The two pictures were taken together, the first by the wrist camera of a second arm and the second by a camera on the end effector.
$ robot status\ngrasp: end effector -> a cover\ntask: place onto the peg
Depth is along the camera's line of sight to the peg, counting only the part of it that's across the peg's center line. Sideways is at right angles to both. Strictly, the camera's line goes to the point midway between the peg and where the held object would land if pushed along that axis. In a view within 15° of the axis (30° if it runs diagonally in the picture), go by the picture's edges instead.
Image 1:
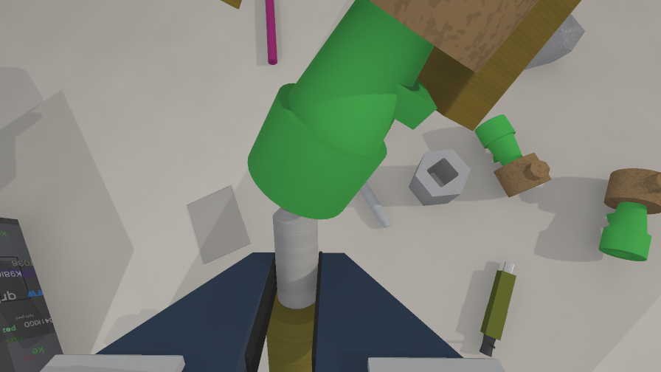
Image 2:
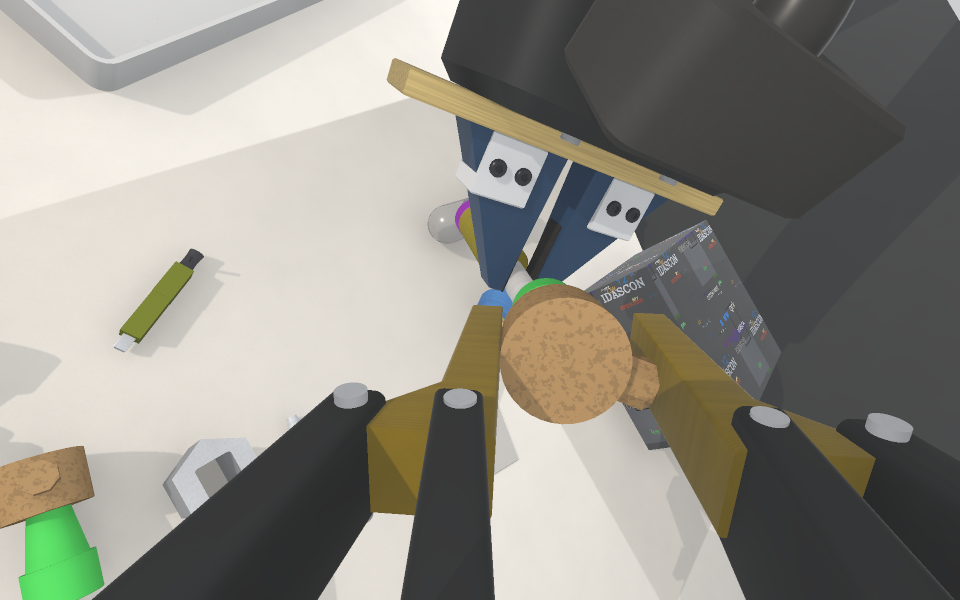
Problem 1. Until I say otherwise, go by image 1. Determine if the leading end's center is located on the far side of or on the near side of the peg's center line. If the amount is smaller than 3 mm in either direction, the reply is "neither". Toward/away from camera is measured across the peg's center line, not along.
near side
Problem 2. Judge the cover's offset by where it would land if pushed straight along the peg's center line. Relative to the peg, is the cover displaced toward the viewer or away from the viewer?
Toward the viewer
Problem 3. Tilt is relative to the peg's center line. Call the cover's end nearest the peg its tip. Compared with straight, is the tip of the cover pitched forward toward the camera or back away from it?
The tip is pitched back away from the camera.
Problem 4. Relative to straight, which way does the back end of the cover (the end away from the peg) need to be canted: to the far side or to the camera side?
Far side
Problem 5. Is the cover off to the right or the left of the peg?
It's off to the right.
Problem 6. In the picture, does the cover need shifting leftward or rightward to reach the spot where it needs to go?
It needs shifting leftward.
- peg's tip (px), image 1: (295, 206)
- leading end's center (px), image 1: (299, 178)
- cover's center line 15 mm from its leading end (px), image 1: (342, 109)
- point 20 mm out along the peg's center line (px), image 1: (291, 103)
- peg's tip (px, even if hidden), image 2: (534, 308)
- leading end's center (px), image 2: (545, 312)
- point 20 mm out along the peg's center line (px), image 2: (563, 353)
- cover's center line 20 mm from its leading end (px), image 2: (552, 328)
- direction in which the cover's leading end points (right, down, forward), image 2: [0.06, -0.17, 0.98]
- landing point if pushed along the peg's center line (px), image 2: (535, 297)
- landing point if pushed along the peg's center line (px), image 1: (300, 214)
